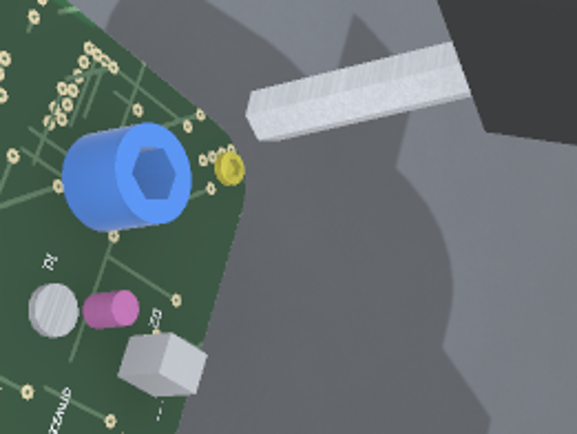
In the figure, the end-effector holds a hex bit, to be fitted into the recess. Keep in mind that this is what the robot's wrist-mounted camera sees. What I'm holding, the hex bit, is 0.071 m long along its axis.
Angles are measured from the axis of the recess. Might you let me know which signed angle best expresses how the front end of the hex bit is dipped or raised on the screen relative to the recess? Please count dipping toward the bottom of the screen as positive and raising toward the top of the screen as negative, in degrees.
+2°
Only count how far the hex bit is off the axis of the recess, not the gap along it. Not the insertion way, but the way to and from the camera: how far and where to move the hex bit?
1.8 mm closer to the camera
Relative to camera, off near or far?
Far
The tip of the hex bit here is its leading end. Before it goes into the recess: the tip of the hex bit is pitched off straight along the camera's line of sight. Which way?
Toward the lens
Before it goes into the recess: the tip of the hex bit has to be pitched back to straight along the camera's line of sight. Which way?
Away from the lens
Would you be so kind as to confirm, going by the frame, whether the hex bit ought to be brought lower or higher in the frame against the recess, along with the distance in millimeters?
Lower, 4.3 mm
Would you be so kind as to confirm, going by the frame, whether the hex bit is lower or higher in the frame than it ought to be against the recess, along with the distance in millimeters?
Higher, 4.3 mm
